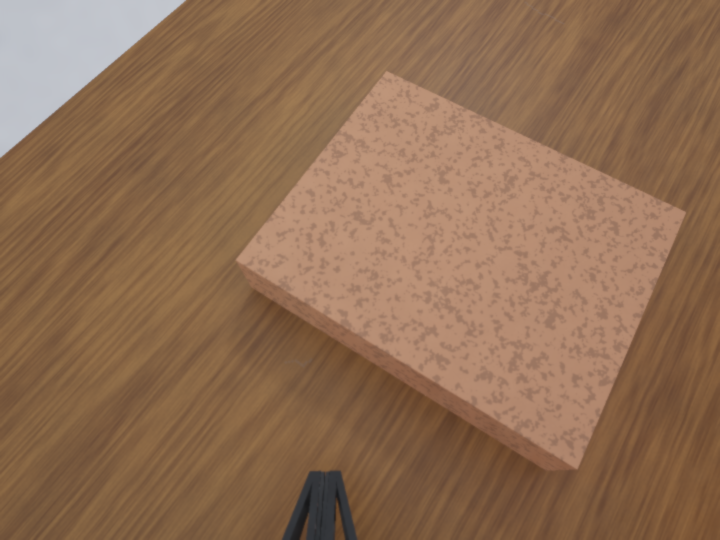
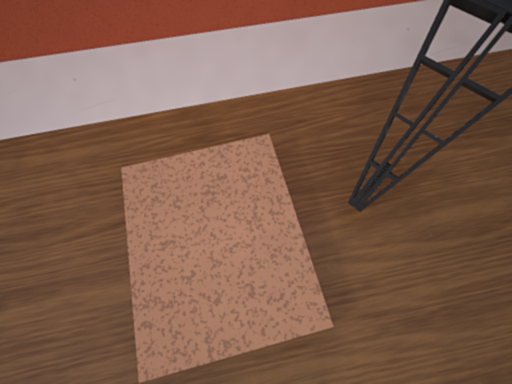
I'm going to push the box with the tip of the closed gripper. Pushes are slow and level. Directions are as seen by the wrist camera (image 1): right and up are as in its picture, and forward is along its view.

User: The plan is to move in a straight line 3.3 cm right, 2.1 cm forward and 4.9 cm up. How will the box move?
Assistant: It slides along with almost no turn.
